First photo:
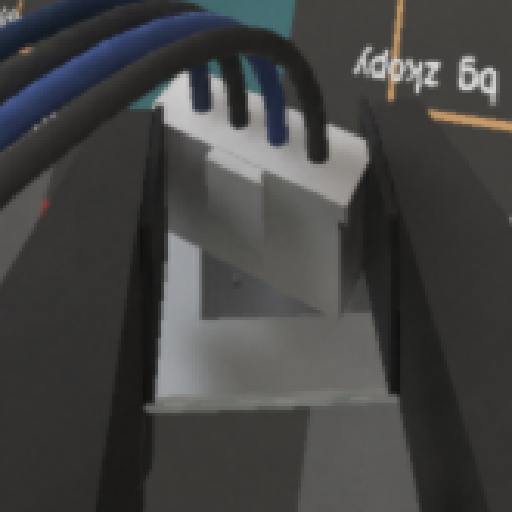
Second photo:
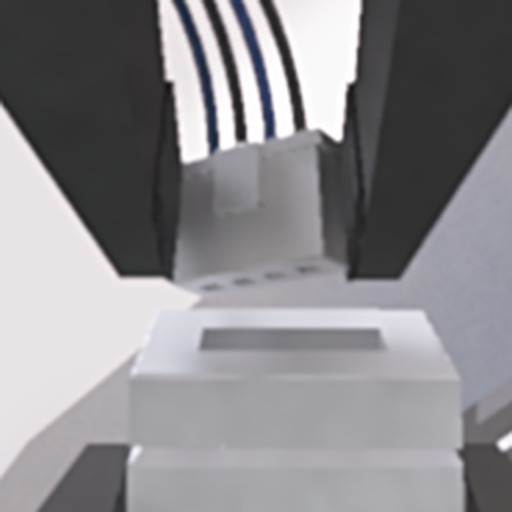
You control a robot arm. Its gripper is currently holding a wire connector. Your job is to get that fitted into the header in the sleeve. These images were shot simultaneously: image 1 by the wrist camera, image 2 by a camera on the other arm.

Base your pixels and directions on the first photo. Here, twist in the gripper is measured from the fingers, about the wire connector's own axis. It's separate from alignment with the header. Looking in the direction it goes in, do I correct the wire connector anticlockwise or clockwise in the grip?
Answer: anticlockwise

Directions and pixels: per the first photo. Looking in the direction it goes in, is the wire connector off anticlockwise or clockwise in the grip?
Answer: clockwise

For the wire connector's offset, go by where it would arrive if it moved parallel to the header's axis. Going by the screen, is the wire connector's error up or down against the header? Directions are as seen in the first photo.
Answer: The error is up on the screen.

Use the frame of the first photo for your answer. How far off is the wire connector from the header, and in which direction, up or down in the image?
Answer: 1.5 mm up

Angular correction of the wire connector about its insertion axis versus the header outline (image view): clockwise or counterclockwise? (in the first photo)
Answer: counterclockwise

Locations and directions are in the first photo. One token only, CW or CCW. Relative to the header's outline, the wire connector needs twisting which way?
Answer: CCW

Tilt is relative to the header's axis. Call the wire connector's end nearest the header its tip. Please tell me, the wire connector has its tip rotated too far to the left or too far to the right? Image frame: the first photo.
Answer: Too far to the right.

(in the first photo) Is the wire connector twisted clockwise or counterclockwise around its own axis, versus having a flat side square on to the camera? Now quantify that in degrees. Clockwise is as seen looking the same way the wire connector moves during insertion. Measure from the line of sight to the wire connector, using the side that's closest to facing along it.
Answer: Clockwise, 30.6°

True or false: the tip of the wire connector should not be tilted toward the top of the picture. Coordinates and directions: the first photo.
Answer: False

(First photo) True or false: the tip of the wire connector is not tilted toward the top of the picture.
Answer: True

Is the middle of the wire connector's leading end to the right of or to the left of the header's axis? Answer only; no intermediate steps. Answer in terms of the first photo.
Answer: Left

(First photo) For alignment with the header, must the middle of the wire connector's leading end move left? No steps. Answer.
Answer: No
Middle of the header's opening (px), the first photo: (297, 272)
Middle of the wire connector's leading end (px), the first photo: (262, 245)
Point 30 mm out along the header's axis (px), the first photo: (314, 216)
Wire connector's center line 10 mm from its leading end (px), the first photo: (259, 165)
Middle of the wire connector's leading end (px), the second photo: (258, 278)
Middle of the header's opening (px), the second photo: (292, 338)
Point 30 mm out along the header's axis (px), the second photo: (291, 63)
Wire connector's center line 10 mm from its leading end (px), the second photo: (257, 191)
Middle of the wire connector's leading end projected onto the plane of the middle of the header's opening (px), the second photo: (258, 333)
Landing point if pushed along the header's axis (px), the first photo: (261, 255)

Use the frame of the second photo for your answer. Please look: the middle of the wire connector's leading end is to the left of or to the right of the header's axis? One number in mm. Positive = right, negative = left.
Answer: -3.7
